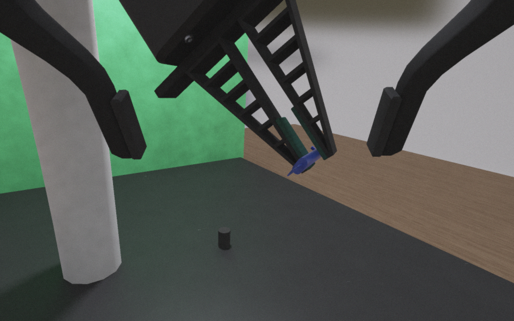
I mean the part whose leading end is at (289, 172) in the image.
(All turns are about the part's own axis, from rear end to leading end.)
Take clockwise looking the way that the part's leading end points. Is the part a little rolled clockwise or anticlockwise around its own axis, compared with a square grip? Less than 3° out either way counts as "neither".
Clockwise
